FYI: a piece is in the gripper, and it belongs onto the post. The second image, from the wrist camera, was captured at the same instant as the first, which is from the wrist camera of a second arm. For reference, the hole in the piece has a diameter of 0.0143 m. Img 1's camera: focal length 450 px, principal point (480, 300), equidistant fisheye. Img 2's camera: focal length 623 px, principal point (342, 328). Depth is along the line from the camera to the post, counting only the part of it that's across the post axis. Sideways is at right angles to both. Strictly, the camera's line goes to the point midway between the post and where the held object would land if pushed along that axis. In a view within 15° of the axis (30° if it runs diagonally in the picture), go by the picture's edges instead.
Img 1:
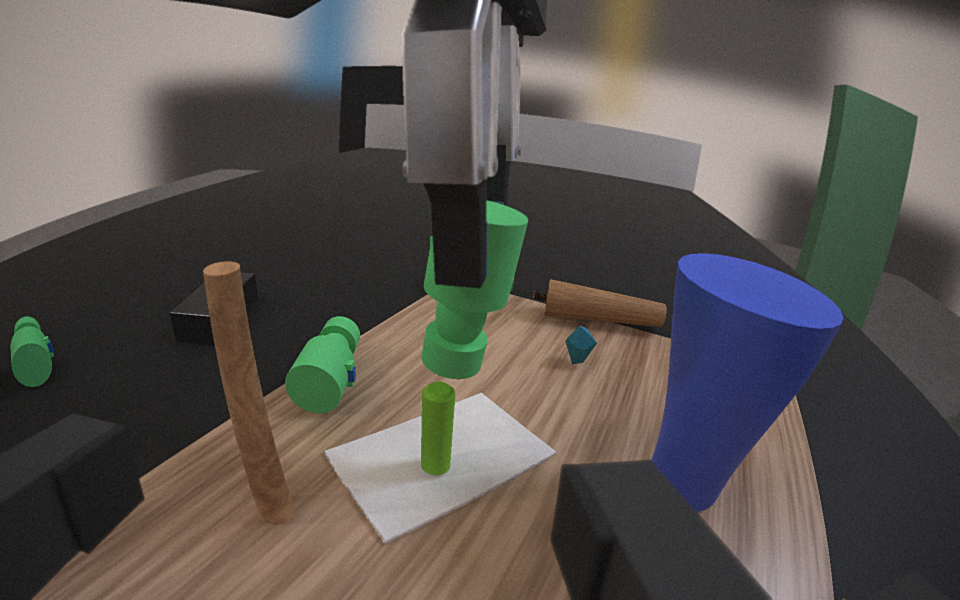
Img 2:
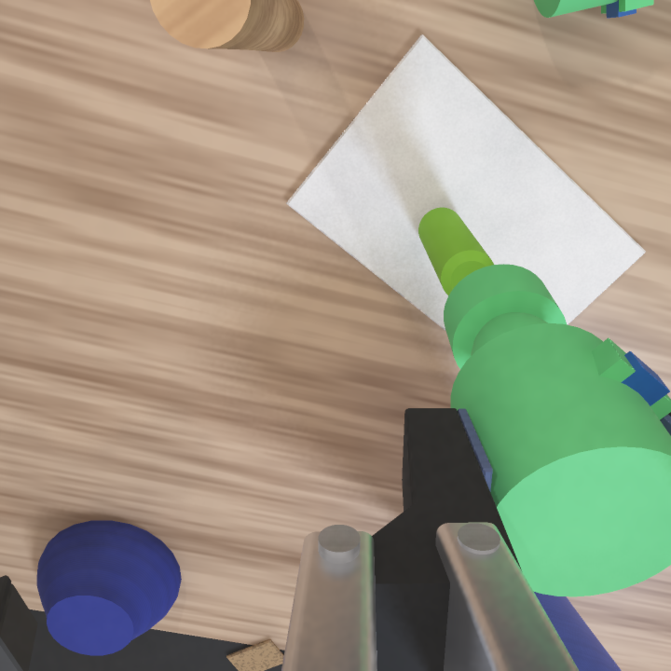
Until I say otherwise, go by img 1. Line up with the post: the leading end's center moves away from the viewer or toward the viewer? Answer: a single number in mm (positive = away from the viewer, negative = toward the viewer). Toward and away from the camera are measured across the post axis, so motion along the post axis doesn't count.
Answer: -3
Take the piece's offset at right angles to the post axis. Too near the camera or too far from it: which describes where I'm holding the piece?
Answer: Too far from it.
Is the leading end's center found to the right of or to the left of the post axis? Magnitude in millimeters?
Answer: right, 4 mm
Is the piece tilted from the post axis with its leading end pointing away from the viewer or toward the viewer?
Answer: away
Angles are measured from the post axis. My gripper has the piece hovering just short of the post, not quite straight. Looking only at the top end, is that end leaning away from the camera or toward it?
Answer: Toward the camera.
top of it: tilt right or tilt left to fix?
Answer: left
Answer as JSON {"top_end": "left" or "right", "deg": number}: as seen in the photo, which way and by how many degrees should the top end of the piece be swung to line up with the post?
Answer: {"top_end": "left", "deg": 7}
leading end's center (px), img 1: (451, 361)
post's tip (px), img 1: (439, 388)
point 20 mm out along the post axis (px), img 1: (441, 345)
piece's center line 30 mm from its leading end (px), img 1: (465, 293)
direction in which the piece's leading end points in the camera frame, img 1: [-0.20, 0.88, 0.43]
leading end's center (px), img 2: (495, 311)
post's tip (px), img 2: (470, 279)
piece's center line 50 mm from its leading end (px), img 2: (567, 468)
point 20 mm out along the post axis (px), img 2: (489, 312)
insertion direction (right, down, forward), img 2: [-0.02, -0.42, 0.91]
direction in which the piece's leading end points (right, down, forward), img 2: [-0.02, -0.52, 0.85]
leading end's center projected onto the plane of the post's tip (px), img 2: (484, 292)
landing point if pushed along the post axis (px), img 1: (449, 384)
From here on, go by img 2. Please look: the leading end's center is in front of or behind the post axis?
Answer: behind
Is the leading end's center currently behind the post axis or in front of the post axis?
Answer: behind
